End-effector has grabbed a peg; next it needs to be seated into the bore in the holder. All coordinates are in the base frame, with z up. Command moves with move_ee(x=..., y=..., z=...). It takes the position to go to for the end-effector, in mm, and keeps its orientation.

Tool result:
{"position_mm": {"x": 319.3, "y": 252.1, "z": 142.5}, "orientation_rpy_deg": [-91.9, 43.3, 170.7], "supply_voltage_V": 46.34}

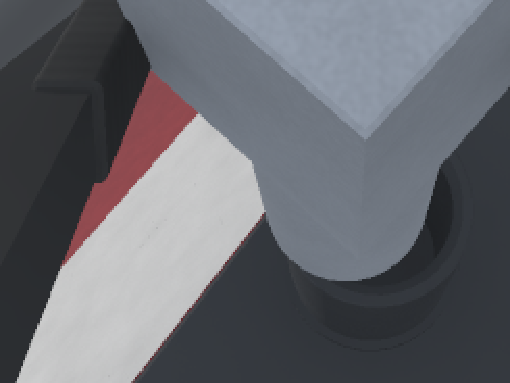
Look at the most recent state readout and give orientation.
[-91.9, 43.3, 170.7]

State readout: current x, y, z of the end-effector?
{"x": 319.3, "y": 252.1, "z": 142.5}
